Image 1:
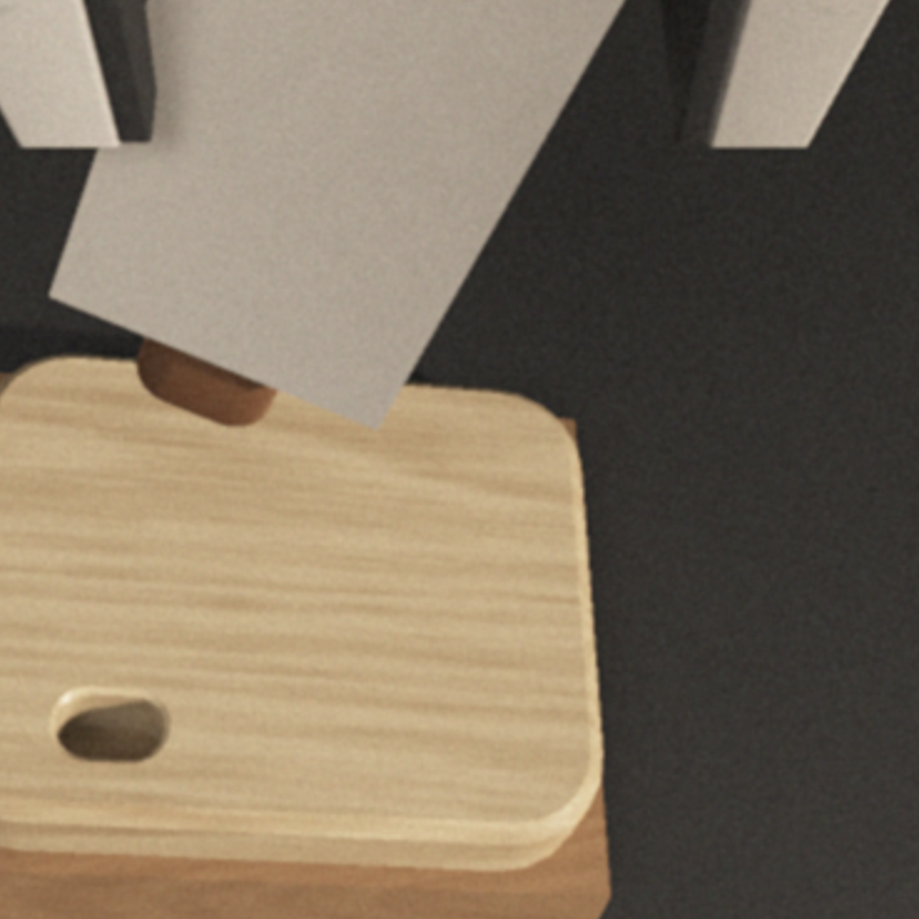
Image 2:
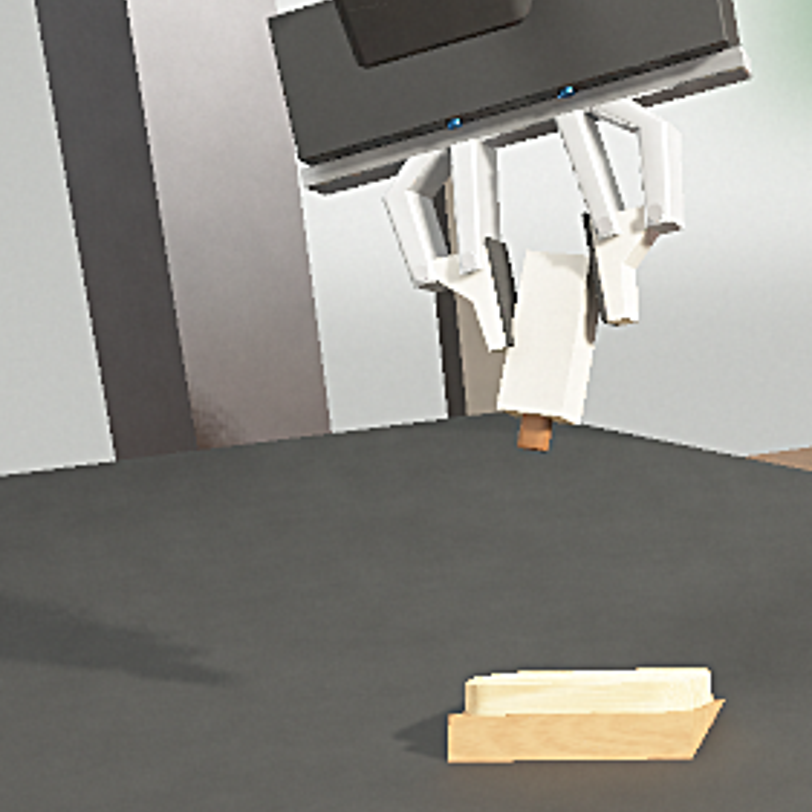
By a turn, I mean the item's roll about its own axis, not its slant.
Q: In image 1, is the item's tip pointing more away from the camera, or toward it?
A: Away
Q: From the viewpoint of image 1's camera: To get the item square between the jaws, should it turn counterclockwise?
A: Yes
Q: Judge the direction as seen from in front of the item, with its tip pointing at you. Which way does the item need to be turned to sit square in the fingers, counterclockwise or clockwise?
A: Clockwise
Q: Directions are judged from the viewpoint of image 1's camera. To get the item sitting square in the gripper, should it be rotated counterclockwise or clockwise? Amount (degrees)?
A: Counterclockwise, 12°
